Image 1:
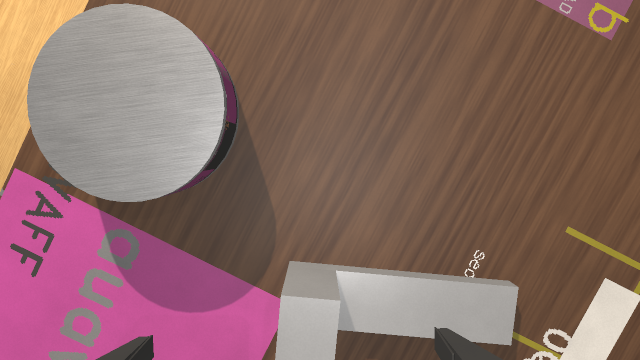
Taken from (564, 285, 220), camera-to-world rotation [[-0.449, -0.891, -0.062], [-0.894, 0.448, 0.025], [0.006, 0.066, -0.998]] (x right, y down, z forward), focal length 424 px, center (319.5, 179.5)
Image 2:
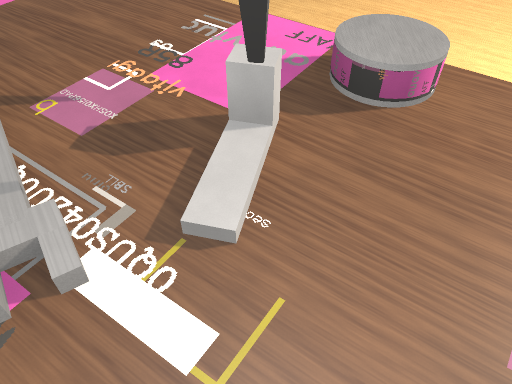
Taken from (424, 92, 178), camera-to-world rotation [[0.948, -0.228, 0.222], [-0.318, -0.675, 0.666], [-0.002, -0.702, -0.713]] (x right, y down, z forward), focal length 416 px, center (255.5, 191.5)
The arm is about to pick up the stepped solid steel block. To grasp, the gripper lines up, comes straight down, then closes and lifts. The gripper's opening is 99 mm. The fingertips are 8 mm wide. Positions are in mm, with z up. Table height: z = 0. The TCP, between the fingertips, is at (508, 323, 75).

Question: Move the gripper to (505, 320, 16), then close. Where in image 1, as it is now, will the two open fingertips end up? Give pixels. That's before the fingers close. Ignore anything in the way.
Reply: (207, 294) and (408, 288)

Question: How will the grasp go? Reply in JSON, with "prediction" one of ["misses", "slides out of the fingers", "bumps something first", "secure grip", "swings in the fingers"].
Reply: {"prediction": "secure grip"}

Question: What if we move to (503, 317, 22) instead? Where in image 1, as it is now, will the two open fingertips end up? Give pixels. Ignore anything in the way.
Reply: (211, 299) and (419, 293)

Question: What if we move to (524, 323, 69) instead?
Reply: (139, 300) and (410, 293)

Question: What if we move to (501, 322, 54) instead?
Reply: (184, 336) and (429, 329)

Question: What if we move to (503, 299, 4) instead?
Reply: (250, 272) and (441, 267)

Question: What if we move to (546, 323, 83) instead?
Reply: (87, 255) and (390, 247)

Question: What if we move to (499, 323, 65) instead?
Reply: (174, 354) and (437, 347)

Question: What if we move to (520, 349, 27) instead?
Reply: (130, 301) and (343, 296)
